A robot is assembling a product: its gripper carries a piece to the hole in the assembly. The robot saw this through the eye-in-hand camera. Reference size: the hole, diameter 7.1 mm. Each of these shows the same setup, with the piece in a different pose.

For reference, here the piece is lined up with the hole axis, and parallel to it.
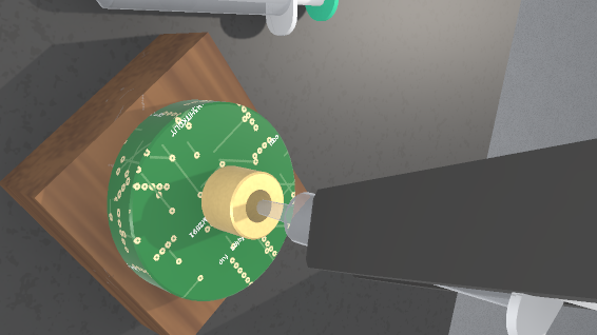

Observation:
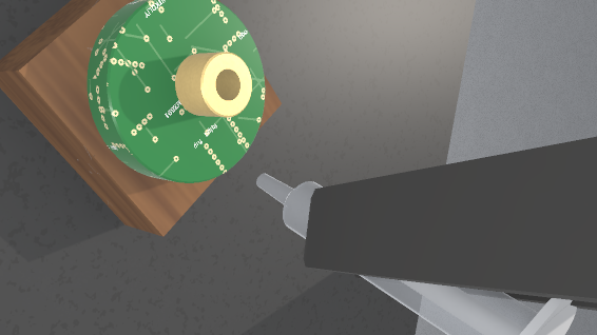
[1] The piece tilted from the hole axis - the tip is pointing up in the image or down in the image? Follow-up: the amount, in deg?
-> 17° up
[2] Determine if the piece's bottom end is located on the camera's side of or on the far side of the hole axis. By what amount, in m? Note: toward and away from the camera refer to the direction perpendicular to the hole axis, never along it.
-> 0.0050 m to the camera's side

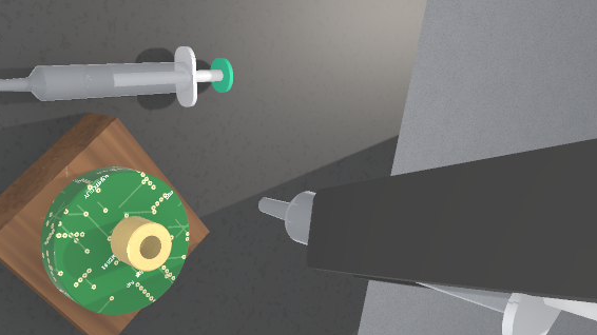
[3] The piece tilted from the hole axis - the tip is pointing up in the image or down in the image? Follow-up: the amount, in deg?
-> 1° up
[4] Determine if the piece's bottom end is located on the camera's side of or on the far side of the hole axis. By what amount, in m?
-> 0.0162 m to the camera's side

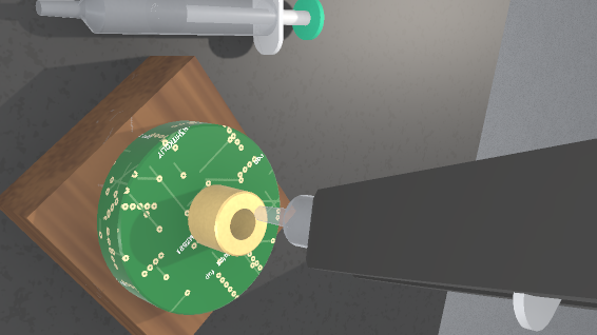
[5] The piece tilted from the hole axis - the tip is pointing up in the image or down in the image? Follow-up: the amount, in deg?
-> 4° down
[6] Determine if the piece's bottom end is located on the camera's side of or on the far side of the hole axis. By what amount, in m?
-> 0.0021 m to the camera's side

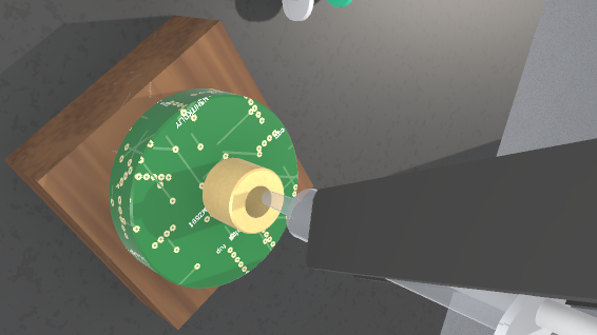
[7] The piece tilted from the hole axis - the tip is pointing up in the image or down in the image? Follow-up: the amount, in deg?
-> 0°

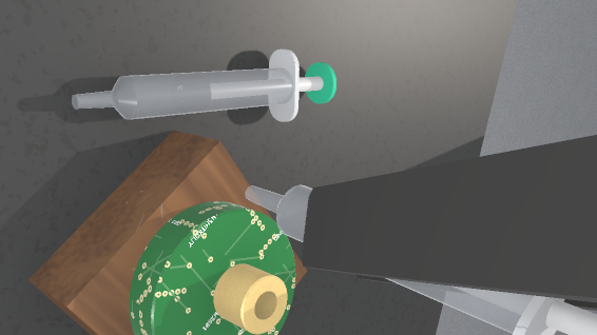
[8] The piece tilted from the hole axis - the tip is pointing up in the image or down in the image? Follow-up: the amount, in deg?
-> 3° up
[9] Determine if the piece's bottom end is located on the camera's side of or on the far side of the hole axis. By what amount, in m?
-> 0.0231 m to the camera's side

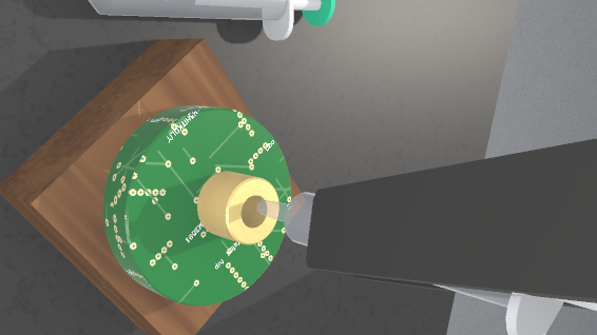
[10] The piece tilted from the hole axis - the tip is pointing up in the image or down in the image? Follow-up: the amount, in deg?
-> 0°

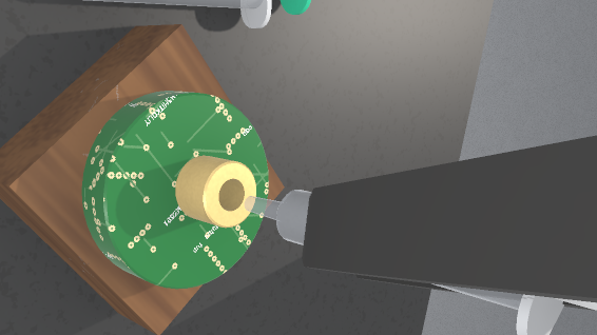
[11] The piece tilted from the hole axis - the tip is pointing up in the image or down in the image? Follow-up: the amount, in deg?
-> 0°
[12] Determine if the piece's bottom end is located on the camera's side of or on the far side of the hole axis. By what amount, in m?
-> 0.0014 m to the camera's side
